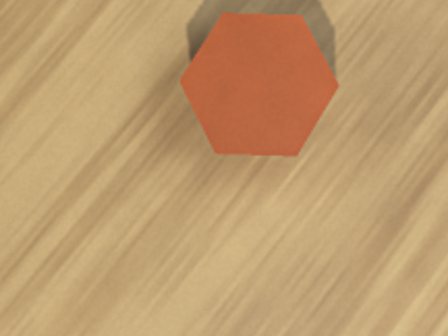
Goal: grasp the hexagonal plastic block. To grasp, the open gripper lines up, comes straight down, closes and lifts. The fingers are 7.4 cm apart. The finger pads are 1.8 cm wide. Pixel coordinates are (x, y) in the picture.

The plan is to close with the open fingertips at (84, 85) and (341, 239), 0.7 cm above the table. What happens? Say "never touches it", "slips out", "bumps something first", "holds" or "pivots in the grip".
slips out
